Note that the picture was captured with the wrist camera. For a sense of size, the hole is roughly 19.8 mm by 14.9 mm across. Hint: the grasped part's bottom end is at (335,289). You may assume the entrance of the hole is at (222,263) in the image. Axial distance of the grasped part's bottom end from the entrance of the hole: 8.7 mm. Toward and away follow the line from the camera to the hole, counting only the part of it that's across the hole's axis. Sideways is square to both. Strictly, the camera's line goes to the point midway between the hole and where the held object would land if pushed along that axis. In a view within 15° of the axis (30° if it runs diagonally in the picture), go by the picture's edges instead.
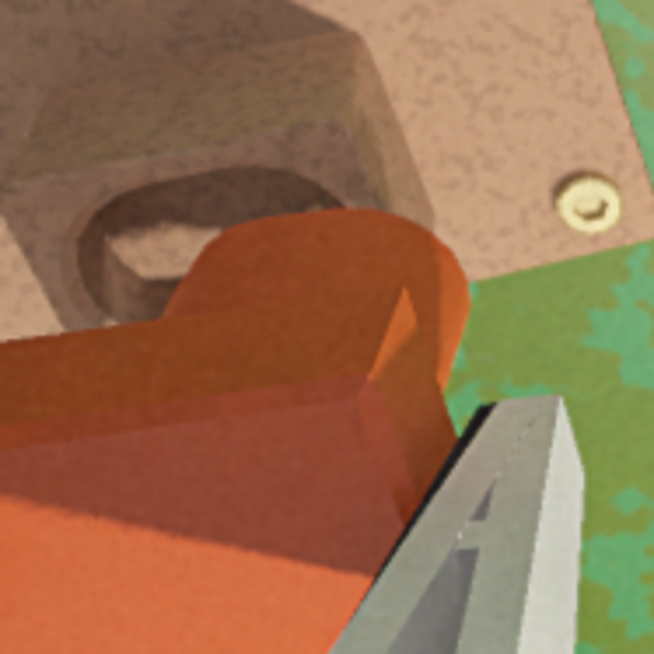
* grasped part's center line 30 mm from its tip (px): (234,515)
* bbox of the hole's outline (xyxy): [75, 171, 361, 352]
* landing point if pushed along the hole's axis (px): (342,240)
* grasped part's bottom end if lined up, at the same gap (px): (209,313)

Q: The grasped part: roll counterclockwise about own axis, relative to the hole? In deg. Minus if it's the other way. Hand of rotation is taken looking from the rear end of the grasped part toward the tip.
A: -3

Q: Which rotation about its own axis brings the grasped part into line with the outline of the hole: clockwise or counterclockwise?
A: counterclockwise

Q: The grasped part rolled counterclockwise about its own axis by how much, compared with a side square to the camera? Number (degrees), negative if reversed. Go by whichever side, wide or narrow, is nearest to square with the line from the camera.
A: 35

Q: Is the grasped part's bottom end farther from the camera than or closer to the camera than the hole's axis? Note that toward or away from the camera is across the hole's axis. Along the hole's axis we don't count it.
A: closer

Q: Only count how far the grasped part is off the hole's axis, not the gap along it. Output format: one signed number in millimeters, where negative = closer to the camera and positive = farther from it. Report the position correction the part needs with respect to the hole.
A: 4

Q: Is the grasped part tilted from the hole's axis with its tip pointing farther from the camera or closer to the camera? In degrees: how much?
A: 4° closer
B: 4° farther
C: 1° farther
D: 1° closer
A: A

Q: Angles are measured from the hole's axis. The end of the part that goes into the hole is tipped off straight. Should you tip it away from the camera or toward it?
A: away
